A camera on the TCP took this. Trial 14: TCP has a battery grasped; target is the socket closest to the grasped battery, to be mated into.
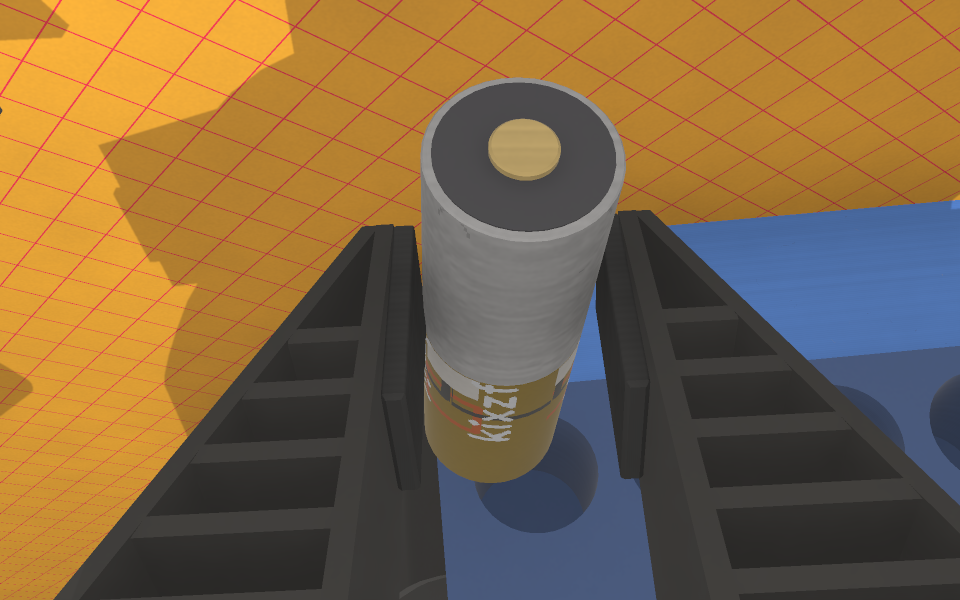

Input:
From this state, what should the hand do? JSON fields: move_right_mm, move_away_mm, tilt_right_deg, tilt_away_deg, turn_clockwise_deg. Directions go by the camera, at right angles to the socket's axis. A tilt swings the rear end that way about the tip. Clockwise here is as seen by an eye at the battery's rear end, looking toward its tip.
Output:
{"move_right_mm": 8.1, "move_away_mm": -3.1, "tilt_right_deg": -3, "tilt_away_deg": -2, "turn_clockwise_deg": 0}
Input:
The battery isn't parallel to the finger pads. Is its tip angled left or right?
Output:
Left
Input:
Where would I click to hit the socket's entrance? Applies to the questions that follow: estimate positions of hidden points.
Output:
(535, 471)
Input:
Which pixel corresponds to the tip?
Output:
(489, 421)
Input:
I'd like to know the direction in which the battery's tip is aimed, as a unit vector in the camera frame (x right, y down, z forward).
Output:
[-0.04, 0.50, 0.87]
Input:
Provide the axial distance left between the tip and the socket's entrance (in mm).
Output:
14 mm
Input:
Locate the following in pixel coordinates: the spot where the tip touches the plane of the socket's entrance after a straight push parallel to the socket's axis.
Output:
(489, 451)
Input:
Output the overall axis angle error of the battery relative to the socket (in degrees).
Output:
4°
